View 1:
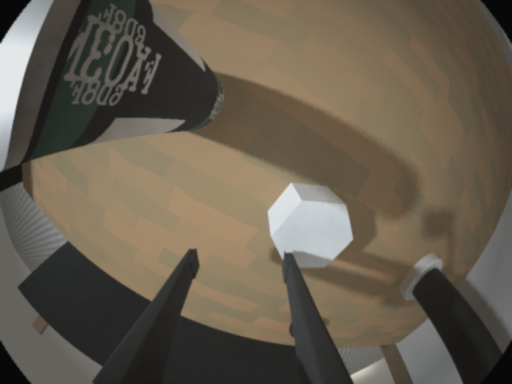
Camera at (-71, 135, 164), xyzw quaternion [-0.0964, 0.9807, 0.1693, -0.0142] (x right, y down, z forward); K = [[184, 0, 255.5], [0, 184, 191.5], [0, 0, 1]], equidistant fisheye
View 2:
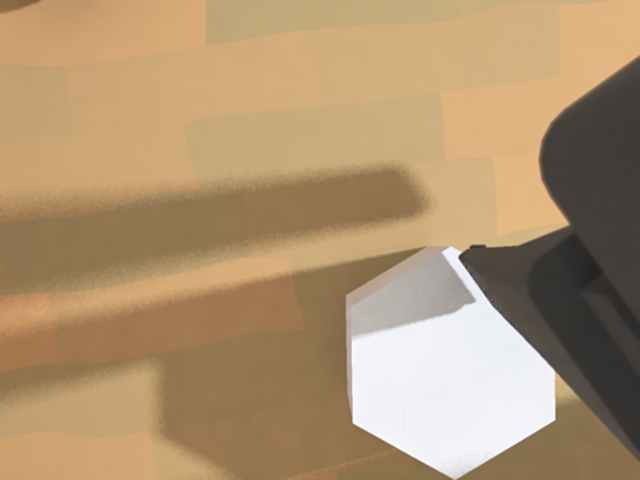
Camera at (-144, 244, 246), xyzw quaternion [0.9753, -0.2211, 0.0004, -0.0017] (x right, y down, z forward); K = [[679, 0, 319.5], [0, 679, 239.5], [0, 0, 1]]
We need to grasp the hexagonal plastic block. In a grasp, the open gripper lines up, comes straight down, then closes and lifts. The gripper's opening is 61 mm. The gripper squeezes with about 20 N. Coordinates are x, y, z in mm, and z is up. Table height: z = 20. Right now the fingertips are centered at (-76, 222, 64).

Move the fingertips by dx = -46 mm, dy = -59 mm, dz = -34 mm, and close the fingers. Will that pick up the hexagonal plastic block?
No.

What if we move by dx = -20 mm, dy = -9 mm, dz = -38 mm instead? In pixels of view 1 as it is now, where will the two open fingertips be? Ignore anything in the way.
(232, 226) and (301, 227)

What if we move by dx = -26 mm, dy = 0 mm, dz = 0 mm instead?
(233, 264) and (316, 263)
